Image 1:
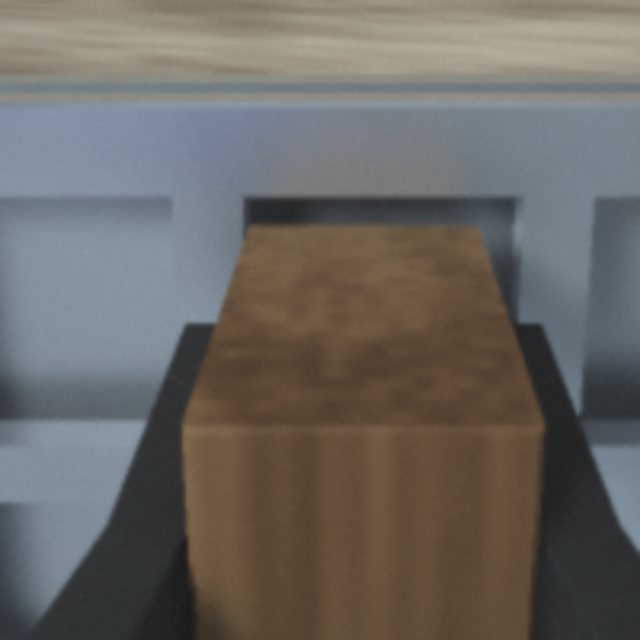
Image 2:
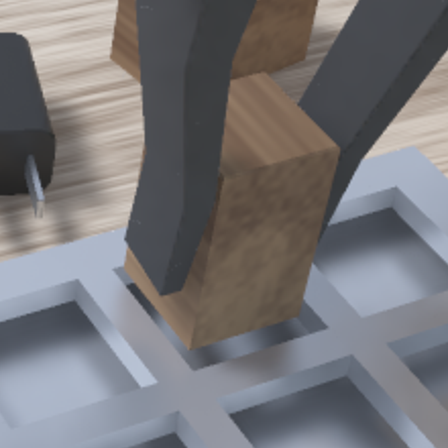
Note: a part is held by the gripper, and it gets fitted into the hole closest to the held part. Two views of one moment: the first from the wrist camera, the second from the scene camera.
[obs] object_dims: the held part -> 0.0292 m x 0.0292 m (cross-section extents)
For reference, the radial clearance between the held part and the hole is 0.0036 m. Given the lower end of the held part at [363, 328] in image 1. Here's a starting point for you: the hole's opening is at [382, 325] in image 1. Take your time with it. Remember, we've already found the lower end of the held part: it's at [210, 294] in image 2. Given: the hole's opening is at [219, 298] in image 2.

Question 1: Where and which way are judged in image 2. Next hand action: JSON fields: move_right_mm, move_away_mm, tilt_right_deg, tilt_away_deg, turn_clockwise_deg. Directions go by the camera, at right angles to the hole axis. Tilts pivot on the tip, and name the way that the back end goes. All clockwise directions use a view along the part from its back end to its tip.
{"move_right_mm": 2.2, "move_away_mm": 1.3, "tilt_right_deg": 0, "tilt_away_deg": 0, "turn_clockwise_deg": 0}
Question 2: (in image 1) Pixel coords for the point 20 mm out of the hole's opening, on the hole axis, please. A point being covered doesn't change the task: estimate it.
[385, 400]
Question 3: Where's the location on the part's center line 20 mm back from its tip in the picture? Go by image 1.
[363, 404]
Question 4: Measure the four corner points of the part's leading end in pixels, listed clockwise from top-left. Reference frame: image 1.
[254, 228], [473, 228], [466, 423], [260, 423]
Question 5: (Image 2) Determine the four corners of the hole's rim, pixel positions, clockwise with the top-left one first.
[111, 268], [242, 230], [329, 328], [193, 371]
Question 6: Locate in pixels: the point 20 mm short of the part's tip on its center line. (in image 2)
[223, 228]
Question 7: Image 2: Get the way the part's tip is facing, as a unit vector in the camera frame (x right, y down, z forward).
[-0.05, 0.76, 0.65]
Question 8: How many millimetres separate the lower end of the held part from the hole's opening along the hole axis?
1.8 mm
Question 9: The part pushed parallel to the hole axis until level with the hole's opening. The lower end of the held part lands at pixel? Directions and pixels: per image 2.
[208, 299]
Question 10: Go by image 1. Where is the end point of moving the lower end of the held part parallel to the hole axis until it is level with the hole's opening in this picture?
[363, 322]
